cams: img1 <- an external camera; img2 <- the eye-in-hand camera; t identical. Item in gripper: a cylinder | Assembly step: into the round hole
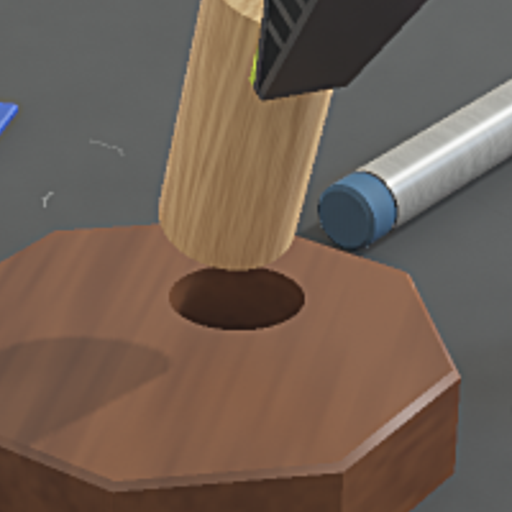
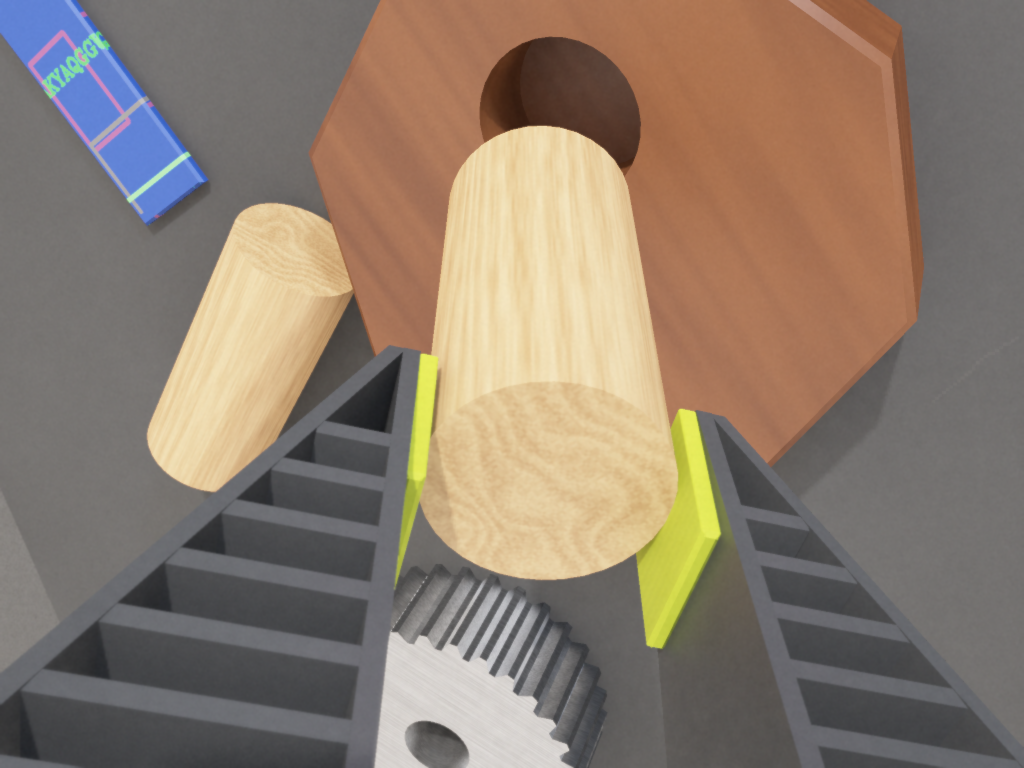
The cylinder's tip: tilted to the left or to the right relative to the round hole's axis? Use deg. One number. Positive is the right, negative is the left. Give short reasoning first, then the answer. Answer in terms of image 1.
Tip at (226, 219)
20 mm back along its center line: (246, 136)
If it were straight, that would be at (228, 113)
The difference has a component of 18.2 px to the right
At about 5.94 px/mm, that's 18.2 / 5.94 = 3.1 mm
Its rear end leans asin(3.1 / 20) = 9° that way, so its tip points to the left
Final answer: -9
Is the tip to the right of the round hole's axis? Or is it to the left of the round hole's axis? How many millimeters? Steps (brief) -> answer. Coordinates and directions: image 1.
Tip at (226, 219), round hole at (236, 297)
Gap along the axis ≈ 19.0 mm
Pushed straight in, it lands at (225, 315)
Its miss has a component of 11.0 px to the left
Scale that way ≈ 5.63 px/mm
Offset = 11.0 / 5.63 = 2.0 mm
Final answer: 2.0 mm left
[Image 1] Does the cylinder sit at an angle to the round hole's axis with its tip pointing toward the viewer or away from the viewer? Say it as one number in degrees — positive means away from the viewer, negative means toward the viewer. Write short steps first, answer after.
If it were straight, the cylinder would be seen about 63° from end-on
It's seen about 45° from end-on
Its rear end leans 63 - 45 = 18° toward the viewer, so its tip points away from the viewer
Final answer: +18
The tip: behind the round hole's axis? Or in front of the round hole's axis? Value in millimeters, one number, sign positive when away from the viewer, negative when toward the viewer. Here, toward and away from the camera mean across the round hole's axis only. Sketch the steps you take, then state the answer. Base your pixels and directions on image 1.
Image 1: tip at (226, 219), round hole at (236, 297)
Image 2: tip at (539, 211), round hole at (558, 123)
Let g be the gap along the axis, d the offset away from image 1's camera, and s the offset to the right in image 1
s ≈ -2.0 mm
In image 1 it looks 13.5 mm out along the axis: 0.88 g + 0.48 d = 13.5
In image 2 it looks 6.8 mm across the axis (down is positive): -1.0 d - 0.06 s = 6.8
Solving: g = 19.0 mm, d = -6.7 mm
Final answer: -6.7
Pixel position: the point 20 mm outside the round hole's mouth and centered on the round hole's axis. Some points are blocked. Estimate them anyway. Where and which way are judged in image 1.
(238, 196)
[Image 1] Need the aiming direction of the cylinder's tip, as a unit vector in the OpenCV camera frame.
[-0.18, 0.69, 0.70]
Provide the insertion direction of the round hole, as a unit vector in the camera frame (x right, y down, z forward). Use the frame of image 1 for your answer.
[-0.02, 0.89, 0.45]
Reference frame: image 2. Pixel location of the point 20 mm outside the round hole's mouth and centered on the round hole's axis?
(509, 168)
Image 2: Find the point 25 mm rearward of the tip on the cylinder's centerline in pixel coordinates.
(542, 312)
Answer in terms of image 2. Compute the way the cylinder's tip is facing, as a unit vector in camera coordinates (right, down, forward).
[0.01, -0.58, 0.81]
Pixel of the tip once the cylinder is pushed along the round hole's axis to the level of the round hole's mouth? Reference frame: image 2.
(582, 165)
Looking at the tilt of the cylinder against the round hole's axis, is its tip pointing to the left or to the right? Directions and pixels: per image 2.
Left
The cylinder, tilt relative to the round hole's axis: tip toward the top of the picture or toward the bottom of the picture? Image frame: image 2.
Up
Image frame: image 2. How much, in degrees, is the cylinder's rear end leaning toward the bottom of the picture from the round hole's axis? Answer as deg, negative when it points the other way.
+5
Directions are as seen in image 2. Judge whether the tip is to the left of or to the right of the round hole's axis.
Right
